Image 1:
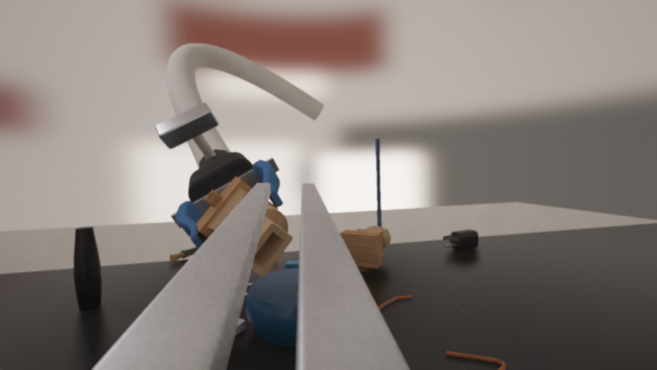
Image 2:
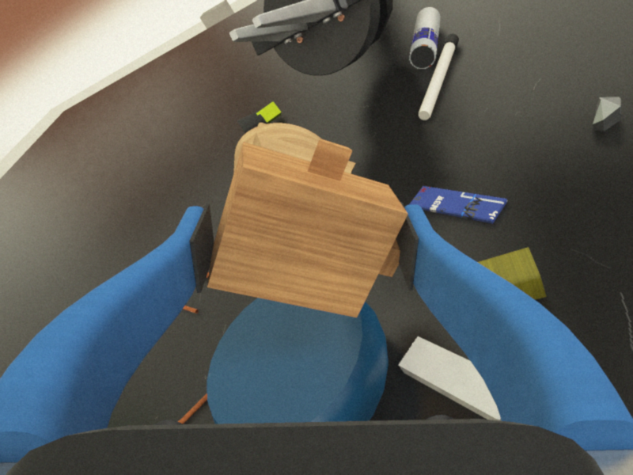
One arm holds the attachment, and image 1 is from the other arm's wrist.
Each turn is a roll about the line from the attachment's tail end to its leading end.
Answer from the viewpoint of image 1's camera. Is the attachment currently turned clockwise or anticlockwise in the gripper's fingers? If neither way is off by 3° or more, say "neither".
Anticlockwise
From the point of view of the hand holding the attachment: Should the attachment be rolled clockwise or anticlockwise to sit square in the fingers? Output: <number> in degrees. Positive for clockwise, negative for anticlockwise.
-20
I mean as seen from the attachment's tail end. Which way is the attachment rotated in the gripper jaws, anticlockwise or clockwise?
Clockwise
